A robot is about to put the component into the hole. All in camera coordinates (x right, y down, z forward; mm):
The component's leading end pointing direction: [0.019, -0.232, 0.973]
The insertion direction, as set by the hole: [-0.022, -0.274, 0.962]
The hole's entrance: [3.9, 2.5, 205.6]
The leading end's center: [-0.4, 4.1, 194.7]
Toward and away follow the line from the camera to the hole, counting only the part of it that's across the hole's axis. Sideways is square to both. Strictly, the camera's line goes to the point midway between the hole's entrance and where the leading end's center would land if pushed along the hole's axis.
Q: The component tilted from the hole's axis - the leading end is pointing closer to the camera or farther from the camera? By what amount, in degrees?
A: Farther, 2.7 deg

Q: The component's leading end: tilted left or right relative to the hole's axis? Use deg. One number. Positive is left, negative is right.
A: -2.1

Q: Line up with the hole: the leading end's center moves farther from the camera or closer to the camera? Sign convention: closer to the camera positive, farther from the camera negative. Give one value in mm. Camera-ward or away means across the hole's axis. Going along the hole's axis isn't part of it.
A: -2.0

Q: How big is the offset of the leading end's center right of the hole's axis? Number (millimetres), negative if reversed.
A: -4.4
